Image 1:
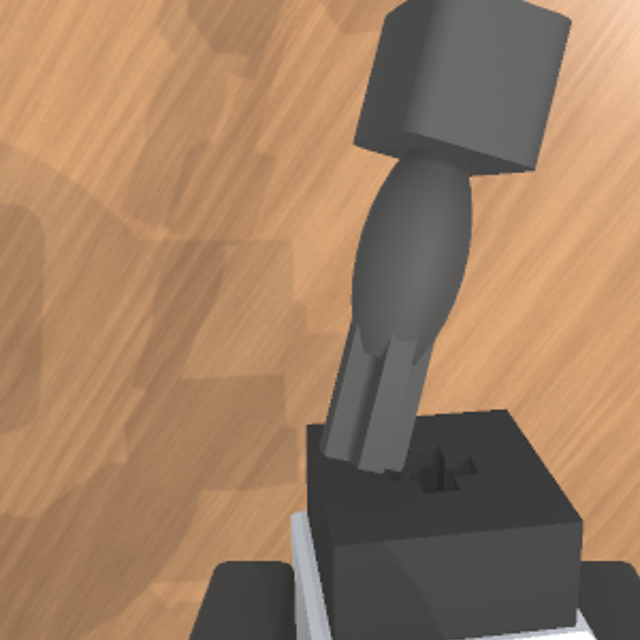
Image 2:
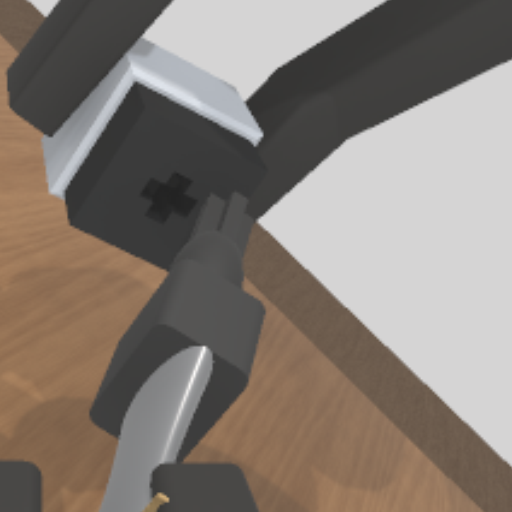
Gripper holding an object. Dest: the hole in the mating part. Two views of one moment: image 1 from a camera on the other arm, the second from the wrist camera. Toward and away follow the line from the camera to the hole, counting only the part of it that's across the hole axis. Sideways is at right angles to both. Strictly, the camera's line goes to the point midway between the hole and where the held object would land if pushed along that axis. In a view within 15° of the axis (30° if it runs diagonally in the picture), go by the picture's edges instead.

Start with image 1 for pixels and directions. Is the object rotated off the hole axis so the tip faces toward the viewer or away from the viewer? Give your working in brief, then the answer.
If it were straight, the object would be seen about 61° from end-on
It's seen about 79° from end-on
Its rear end leans 79 - 61 = 18° away from the viewer, so its tip points toward the viewer
So: toward

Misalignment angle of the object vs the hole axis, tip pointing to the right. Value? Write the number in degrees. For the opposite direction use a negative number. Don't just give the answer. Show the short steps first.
Tip at (360, 460)
30 mm back along its center line: (448, 112)
If it were straight, that would be at (359, 99)
The difference has a component of 88.9 px to the right
At about 12.63 px/mm, that's 88.9 / 12.63 = 7.0 mm
Its rear end leans asin(7.0 / 30) = 13° that way, so its tip points to the left
So: -13

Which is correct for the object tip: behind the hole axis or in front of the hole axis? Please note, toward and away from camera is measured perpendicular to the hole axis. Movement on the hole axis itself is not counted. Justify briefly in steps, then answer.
Image 1: tip at (360, 460), hole at (431, 468)
Image 2: tip at (228, 211), hole at (168, 198)
Let g be the gap along the axis, d the offset away from image 1's camera, and s the offset to the right in image 1
s ≈ -6.1 mm
In image 1 it looks 0.4 mm out along the axis: 0.87 g + 0.5 d + 0.02 s = 0.4
In image 2 it looks 7.1 mm across the axis (right is positive): -0.88 d - 0.48 s = 7.1
Solving: g = 3.3 mm, d = -4.7 mm
So: in front

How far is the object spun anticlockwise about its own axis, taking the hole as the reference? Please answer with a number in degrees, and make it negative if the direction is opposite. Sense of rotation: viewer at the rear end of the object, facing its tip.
3
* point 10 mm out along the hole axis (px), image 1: (433, 364)
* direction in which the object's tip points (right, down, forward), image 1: [-0.25, 0.97, -0.04]
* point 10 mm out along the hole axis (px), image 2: (181, 234)
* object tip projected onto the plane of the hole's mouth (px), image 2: (223, 199)
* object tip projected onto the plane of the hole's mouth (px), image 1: (360, 496)

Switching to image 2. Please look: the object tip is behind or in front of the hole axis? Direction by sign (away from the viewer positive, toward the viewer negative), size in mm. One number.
3.4

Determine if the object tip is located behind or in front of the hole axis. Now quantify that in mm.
behind, 3.4 mm
